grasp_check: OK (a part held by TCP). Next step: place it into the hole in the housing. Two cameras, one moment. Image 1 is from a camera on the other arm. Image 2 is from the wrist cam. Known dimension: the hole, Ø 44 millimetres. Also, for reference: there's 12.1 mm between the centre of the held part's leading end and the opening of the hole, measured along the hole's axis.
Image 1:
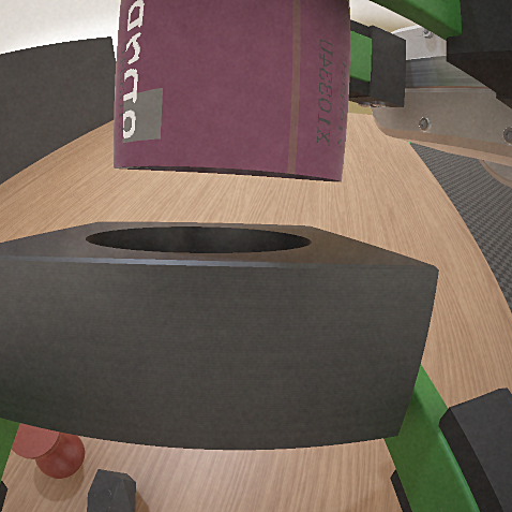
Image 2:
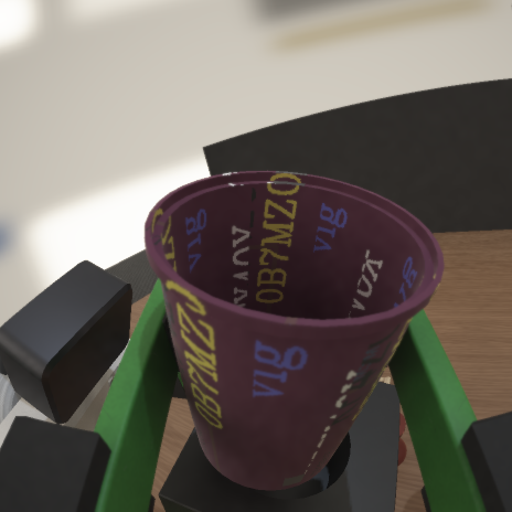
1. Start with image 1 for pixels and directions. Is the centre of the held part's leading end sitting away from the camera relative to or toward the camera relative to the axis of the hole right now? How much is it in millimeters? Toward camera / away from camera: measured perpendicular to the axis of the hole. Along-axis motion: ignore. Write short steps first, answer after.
Image 1: tip at (227,172), hole at (198,235)
Image 2: tip at (267,426), hole at (284,436)
Let g be the gap along the axis, d the offset away from image 1's camera, and s the offset to the right in image 1
s ≈ 5.2 mm
In image 1 it looks 11.3 mm out along the axis: 0.99 g + 0.11 d = 11.3
In image 2 it looks -5.5 mm across the axis (right is positive): 1.0 d + 0.08 s = -5.5
Solving: g = 12.1 mm, d = -5.9 mm
Final answer: 5.9 mm toward

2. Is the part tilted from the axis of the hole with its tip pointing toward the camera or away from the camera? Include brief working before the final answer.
If it were straight, the part would be seen about 95° from end-on
It's seen about 91° from end-on
Its rear end leans 95 - 91 = 4° toward the camera, so its tip points away from the camera
Final answer: Away

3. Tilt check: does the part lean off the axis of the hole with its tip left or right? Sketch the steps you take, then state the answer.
Tip at (227,172)
30 mm back along its center line: (234,18)
If it were straight, that would be at (228,23)
The difference has a component of 5.5 px right
At about 5.3 px/mm, that's 5.5 / 5.3 = 1.0 mm
Its rear end leans asin(1.0 / 30) = 2° that way, so its tip points left
Final answer: Left

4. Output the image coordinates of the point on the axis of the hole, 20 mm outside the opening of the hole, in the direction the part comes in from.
(200,134)

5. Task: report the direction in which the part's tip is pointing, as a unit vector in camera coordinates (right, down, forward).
[-0.05, 0.97, 0.24]

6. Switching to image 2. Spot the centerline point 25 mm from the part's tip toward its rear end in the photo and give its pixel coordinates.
(275,375)

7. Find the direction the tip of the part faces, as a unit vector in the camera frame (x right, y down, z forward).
[-0.12, 0.85, 0.51]

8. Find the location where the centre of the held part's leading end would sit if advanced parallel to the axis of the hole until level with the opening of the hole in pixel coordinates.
(262,444)

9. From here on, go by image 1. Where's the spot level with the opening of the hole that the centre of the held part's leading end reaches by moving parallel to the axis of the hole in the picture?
(226,239)

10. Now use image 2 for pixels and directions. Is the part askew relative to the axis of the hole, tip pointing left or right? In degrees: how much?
4° right

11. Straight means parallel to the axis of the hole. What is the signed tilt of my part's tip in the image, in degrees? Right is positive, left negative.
4°
